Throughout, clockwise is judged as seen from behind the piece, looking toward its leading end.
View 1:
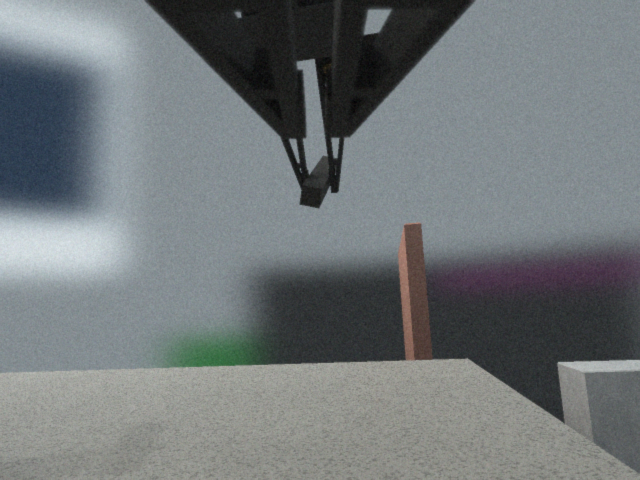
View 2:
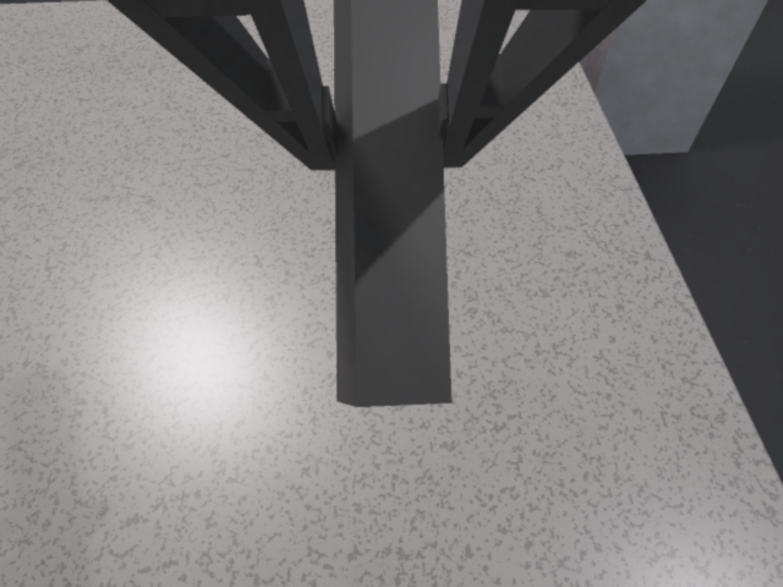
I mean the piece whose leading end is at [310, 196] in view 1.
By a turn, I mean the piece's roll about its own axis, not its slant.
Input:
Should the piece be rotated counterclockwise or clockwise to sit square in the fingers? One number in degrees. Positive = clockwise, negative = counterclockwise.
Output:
17

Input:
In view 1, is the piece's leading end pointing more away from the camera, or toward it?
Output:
toward
